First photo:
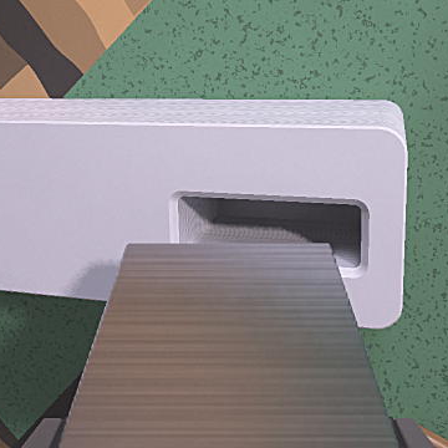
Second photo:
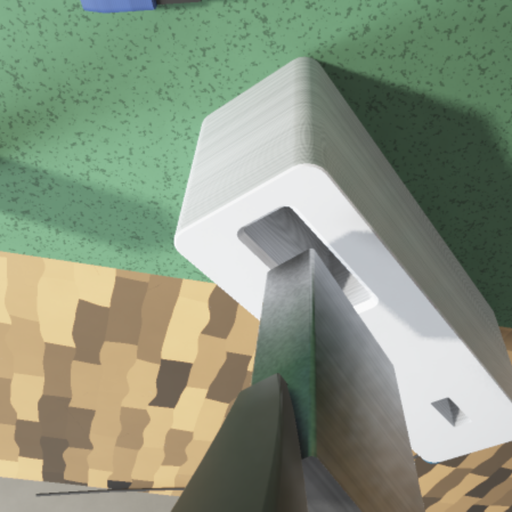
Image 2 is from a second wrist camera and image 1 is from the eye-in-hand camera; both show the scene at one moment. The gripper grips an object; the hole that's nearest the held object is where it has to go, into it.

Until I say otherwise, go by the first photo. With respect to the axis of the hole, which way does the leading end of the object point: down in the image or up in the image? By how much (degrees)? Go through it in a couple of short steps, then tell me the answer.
Leading end at (228, 272)
50 mm back along its center line: (228, 433)
If it were straight, that would be at (146, 387)
The difference has a component of 40.4 px down in the image
At about 5.53 px/mm, that's 40.4 / 5.53 = 7.3 mm
Its rear end leans asin(7.3 / 50) = 8° that way, so its leading end points up in the image
=> Up, 8 deg

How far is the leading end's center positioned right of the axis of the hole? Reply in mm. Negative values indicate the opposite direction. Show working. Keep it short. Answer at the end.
Leading end at (228, 272), hole at (264, 233)
Gap along the axis ≈ 19.6 mm
Pushed straight in, it lands at (247, 245)
Its miss has a component of 17.2 px left
Scale that way ≈ 3.61 px/mm
Offset = 17.2 / 3.61 = 4.8 mm
=> -4.8

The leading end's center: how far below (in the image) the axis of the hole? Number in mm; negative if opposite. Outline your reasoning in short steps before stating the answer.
Leading end at (228, 272), hole at (264, 233)
Gap along the axis ≈ 19.6 mm
Pushed straight in, it lands at (247, 245)
Its miss has a component of 13.7 px down in the image
Scale that way ≈ 3.51 px/mm
Offset = 13.7 / 3.51 = 3.9 mm
=> +3.9

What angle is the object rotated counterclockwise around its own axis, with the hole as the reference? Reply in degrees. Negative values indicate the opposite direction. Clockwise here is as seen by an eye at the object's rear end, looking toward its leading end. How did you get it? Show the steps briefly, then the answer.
Across its leading end, its midline runs from (127, 272) to (329, 272)
Matched to the hole, that would run from (127, 276) to (330, 268)
So it's rolled about 2° clockwise
=> -2

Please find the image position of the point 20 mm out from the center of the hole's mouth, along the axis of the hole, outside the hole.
(247, 259)

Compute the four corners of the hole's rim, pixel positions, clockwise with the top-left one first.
(175, 197), (361, 207), (360, 271), (177, 257)

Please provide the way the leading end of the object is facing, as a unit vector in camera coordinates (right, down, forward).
[0.00, -0.33, 0.94]

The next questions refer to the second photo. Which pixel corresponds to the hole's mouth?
(311, 270)

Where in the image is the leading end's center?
(333, 322)

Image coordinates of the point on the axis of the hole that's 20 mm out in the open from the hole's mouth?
(313, 319)

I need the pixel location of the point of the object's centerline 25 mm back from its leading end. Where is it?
(336, 378)

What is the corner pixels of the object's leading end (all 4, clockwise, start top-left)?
(265, 272), (312, 246), (395, 367), (351, 388)

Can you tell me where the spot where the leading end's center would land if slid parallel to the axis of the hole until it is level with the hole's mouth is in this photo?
(330, 274)
